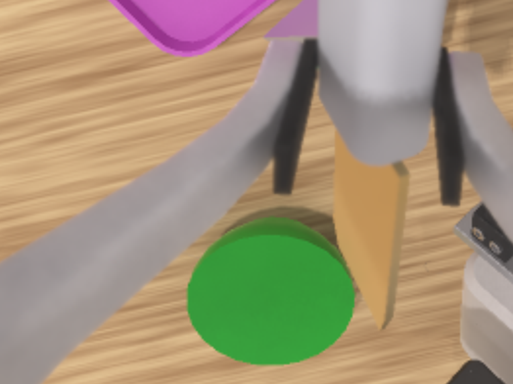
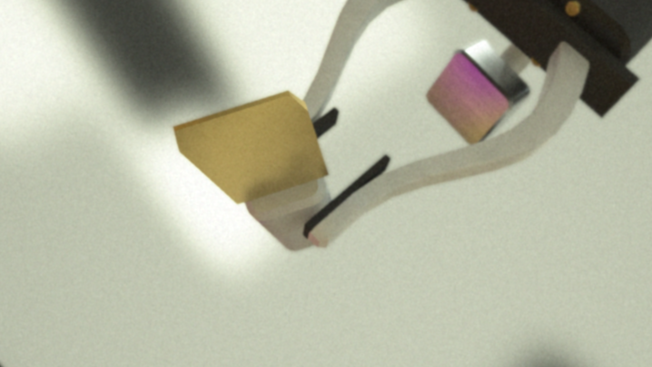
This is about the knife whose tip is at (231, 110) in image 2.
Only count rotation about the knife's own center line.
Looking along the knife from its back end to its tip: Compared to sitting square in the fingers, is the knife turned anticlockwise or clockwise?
anticlockwise
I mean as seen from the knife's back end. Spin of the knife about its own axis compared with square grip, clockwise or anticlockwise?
anticlockwise
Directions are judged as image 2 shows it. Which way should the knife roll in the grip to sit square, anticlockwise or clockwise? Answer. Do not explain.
anticlockwise
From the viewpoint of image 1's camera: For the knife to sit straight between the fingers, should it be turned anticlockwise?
no
